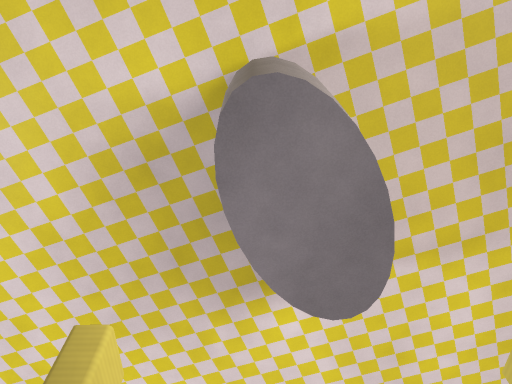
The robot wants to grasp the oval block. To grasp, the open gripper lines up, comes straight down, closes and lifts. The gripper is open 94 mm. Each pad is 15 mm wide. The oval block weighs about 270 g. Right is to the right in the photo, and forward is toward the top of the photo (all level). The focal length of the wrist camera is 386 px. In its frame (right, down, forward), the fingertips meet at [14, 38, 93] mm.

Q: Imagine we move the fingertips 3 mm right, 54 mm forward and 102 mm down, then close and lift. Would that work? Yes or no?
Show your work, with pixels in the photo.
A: Open fingertips: [181, 51] and [411, 51]
Their height above the table: 22 mm
Way in: clear.
The fingers overlap it by 18 mm from their tips.
They only catch its edge, so the first finger pushes it aside.
Answer: No

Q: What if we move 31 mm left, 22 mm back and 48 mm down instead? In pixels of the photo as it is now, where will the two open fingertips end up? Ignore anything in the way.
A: [84, 286] and [334, 285]

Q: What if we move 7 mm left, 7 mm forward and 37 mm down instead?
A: [129, 237] and [425, 235]

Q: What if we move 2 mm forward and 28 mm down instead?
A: [146, 270] and [458, 268]
